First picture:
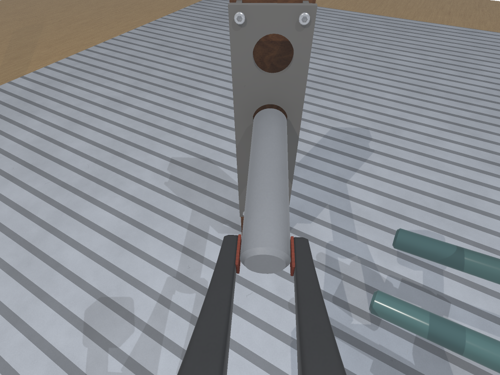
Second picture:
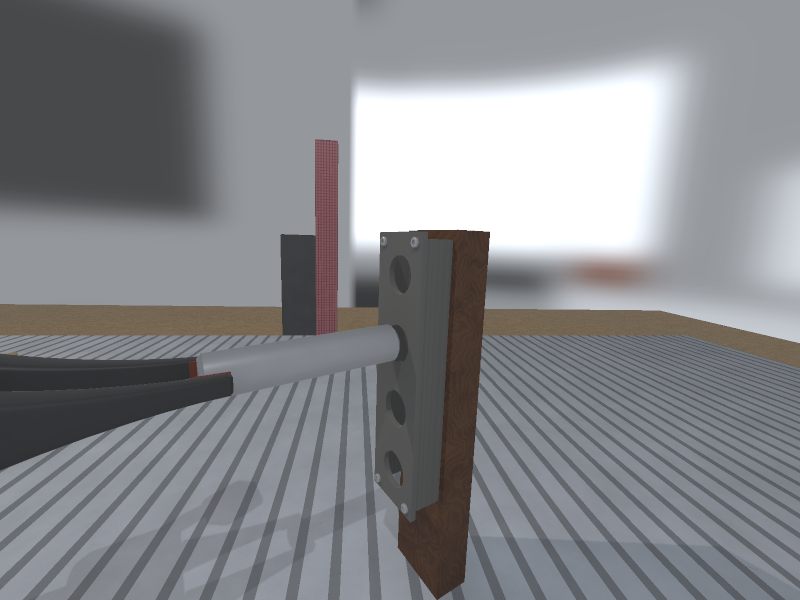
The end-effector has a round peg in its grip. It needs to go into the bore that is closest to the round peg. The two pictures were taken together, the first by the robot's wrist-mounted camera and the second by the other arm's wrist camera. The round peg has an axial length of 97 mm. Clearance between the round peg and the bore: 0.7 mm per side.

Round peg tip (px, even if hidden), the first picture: (270, 120)
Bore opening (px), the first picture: (270, 119)
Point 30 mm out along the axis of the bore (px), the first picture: (269, 149)
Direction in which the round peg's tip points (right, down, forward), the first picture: [0.07, -0.75, 0.66]
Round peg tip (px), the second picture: (392, 341)
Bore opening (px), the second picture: (397, 343)
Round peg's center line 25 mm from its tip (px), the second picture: (352, 349)
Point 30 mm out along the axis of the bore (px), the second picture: (349, 350)
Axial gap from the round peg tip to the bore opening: 3.6 mm
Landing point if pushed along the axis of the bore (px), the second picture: (397, 341)
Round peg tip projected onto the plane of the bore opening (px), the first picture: (270, 117)
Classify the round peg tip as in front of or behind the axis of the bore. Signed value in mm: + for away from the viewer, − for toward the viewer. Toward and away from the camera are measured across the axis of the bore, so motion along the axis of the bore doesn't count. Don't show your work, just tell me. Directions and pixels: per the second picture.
-0.5
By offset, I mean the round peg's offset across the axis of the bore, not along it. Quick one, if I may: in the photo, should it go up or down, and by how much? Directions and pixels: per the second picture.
Down, 1.4 mm
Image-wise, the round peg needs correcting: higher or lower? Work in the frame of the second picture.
Lower
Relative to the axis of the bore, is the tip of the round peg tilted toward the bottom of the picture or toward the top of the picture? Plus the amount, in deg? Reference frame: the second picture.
2 degrees up
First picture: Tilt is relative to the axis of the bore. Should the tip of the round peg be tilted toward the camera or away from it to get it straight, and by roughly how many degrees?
Away from the camera, 2°
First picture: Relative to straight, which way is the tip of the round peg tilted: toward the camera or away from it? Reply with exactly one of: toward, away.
toward
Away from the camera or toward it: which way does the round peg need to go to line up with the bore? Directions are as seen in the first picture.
away
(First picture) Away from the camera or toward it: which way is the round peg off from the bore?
toward
